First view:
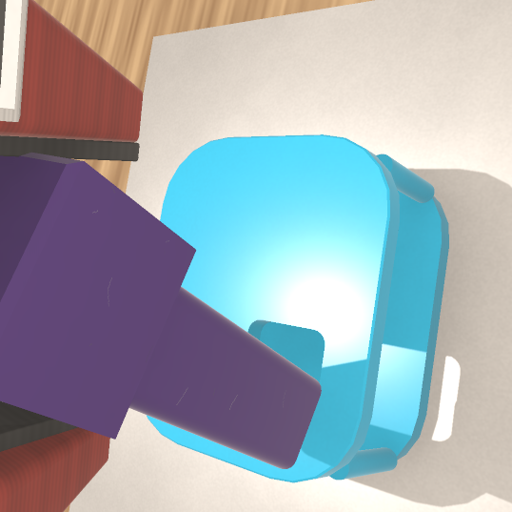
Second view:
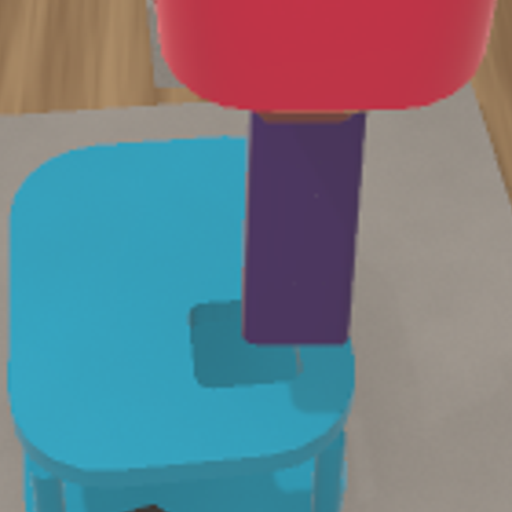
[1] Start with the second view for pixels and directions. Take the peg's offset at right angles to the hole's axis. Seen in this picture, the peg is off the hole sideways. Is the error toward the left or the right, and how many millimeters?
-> Toward the right, 8 mm
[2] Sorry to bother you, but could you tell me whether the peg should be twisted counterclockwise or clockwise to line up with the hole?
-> Counterclockwise
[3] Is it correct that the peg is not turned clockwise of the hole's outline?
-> No
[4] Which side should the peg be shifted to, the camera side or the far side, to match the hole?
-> The far side, 6 mm.
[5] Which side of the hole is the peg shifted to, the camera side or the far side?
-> The camera side, 6 mm.
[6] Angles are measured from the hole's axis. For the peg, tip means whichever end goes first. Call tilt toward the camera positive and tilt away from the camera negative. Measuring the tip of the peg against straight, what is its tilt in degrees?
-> +14°
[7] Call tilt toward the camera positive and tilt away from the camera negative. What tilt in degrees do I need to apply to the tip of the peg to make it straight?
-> -14°
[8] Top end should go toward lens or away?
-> toward
